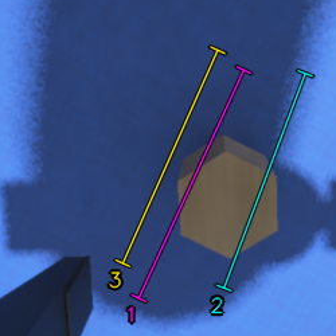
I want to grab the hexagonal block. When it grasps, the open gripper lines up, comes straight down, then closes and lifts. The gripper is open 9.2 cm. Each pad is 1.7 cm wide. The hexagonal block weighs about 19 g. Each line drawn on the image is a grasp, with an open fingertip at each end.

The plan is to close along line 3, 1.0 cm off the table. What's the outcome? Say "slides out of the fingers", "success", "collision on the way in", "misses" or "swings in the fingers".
slides out of the fingers
